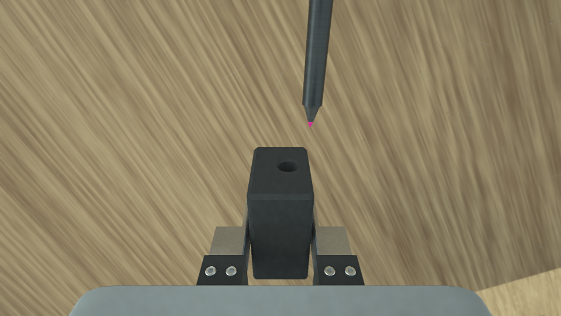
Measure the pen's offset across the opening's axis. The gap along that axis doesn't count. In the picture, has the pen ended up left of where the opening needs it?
No
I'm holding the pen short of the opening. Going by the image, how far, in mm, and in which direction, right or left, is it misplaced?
9.4 mm, right
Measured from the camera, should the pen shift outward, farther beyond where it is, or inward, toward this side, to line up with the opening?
Inward
